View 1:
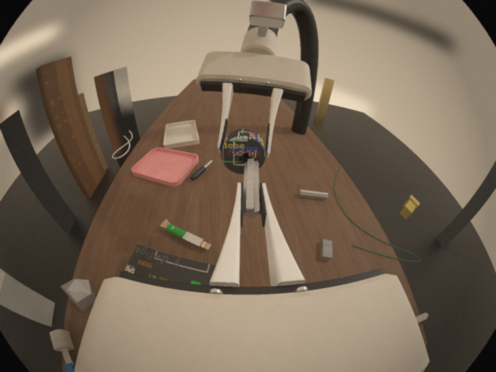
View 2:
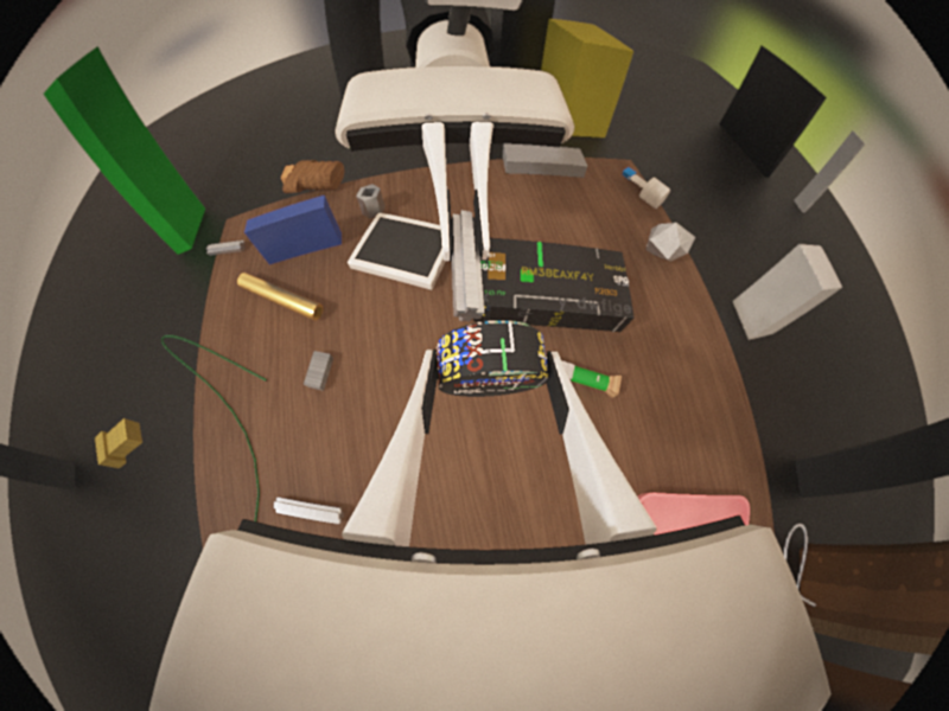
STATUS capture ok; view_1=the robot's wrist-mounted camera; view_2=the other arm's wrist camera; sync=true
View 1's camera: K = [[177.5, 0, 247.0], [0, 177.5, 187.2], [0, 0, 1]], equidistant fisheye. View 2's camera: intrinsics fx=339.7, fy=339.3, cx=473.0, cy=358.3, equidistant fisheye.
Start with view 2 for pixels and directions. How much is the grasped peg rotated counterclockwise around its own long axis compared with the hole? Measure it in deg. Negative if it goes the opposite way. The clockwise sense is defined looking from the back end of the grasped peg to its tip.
13
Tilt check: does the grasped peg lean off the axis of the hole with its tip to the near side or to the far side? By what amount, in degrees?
3° to the near side
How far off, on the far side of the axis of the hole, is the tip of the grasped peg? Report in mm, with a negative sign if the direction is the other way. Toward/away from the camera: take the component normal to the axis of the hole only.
-3
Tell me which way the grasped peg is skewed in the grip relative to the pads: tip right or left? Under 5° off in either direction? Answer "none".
none
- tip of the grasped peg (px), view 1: [251, 163]
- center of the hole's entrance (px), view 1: [245, 158]
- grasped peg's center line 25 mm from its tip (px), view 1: [251, 181]
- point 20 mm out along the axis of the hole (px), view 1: [245, 170]
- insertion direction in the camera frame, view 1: [0.01, -0.66, 0.75]
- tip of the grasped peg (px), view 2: [468, 315]
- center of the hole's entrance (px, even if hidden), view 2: [483, 343]
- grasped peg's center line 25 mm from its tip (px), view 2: [466, 269]
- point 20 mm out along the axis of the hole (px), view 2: [480, 301]
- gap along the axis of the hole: 12 mm
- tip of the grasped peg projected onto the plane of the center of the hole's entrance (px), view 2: [470, 341]
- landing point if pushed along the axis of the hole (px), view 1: [251, 156]
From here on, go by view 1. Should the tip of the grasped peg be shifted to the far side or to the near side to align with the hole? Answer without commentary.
far side
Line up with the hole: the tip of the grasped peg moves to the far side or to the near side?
far side
